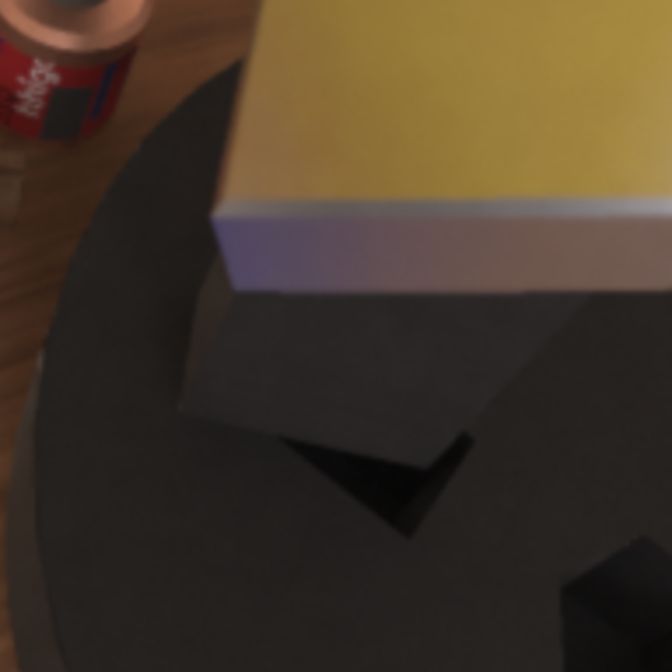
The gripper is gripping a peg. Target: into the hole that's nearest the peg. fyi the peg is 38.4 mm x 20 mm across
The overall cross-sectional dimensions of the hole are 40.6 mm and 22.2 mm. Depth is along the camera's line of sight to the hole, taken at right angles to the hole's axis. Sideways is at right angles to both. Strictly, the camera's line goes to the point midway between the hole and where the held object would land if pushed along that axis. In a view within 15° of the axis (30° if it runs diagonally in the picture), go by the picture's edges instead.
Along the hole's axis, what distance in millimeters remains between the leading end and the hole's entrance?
1 mm
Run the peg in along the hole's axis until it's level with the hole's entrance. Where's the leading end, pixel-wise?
(309, 385)
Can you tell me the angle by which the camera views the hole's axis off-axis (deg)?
34
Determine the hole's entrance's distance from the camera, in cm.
18.0 cm
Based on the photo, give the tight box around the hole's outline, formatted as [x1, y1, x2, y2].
[191, 280, 475, 540]
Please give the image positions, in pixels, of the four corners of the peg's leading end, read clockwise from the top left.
(198, 296), (431, 356), (427, 468), (178, 411)
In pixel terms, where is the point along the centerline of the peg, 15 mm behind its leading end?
(343, 335)
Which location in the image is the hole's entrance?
(338, 406)
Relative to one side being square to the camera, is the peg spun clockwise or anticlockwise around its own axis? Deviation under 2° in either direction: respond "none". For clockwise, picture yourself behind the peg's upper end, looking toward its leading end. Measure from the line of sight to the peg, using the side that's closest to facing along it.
Anticlockwise
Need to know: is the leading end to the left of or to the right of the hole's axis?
Left
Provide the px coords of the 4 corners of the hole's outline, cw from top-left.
(274, 280), (475, 440), (409, 540), (191, 367)
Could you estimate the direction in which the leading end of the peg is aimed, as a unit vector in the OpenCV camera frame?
[-0.43, 0.60, 0.68]
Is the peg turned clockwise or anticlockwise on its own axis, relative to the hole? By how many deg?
29° anticlockwise
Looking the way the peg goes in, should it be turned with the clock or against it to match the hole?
With it
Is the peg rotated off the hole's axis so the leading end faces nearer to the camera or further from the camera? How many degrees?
1° further
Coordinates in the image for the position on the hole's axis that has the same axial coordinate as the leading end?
(340, 404)
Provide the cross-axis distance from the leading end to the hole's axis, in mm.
5
